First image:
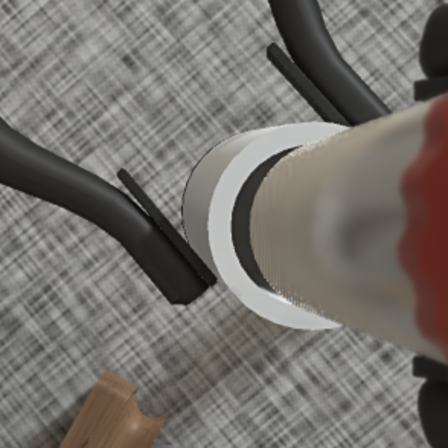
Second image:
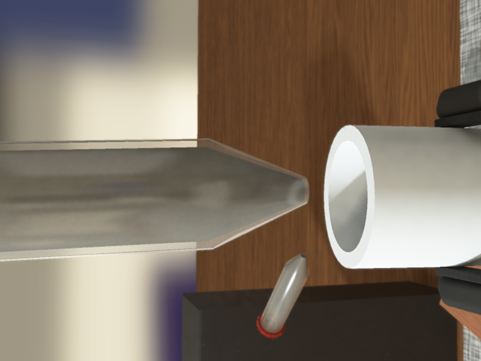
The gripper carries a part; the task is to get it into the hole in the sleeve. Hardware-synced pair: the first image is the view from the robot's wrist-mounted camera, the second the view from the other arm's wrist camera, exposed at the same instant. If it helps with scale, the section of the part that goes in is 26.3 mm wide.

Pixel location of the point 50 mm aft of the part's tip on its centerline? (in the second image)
x=94, y=197
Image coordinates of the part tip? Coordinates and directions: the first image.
x=311, y=227
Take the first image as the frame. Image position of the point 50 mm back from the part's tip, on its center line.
x=384, y=228
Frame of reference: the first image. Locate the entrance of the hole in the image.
x=313, y=226
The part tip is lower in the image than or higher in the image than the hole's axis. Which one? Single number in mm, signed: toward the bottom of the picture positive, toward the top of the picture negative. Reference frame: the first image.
-0.3
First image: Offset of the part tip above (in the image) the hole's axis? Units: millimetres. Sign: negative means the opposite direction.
0.3
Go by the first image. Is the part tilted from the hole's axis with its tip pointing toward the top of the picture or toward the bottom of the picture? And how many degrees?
down, 3.1 degrees
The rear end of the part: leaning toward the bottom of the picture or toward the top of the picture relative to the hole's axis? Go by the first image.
up
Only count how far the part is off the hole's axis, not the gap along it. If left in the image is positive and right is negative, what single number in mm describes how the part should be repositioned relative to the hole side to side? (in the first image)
-2.2 mm
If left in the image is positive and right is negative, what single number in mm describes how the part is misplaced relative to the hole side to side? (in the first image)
+2.2 mm
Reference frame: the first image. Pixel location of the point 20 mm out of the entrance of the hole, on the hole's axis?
x=335, y=233
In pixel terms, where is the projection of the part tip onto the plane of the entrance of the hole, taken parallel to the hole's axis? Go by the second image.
x=348, y=190
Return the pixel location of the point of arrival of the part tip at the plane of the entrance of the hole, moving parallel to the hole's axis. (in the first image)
x=300, y=224
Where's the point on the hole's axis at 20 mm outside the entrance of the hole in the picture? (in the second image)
x=268, y=196
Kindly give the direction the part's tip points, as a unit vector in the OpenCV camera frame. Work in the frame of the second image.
[0.98, -0.03, 0.18]
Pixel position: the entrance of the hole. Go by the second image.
x=345, y=196
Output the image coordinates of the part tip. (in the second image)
x=304, y=190
